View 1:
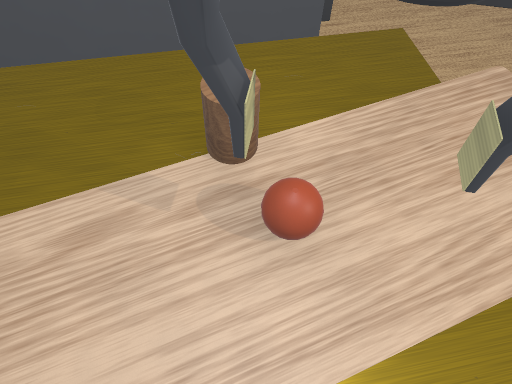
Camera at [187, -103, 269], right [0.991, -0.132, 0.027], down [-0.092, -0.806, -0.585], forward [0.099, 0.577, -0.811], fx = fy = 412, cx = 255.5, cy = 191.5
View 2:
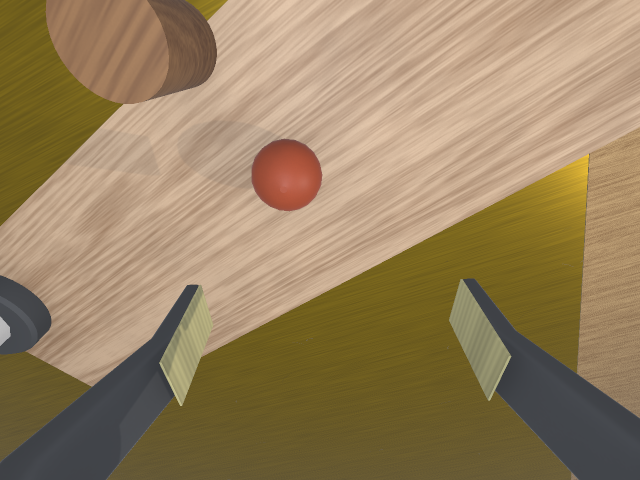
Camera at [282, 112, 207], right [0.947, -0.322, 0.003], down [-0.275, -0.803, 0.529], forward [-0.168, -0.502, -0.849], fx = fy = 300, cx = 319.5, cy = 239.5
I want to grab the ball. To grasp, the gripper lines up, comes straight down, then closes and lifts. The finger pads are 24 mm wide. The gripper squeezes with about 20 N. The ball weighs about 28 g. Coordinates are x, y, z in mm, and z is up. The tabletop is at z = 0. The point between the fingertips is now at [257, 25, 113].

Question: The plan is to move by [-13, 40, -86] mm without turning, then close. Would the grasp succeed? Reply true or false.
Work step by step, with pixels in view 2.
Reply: Open fingertips: [199, 164] and [372, 160]
Their height above the table: 27 mm
Way in: clear.
The fingers overlap it by 18 mm from their tips.
Width at the pads: 43 mm
Once gripped, the pads press on it about 10° from head-on.
Weight: about 28 g
Center of mass: [287, 175], 10 mm horizontally from the middle of where it's gripped
The pads can hold that.
Answer: true

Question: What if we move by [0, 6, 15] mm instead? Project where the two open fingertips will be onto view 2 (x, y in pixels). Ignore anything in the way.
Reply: [187, 322] and [467, 316]

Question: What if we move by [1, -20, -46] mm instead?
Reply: [250, 273] and [429, 269]

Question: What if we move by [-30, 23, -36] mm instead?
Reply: [154, 236] and [361, 231]

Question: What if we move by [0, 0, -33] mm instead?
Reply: [227, 259] and [429, 255]
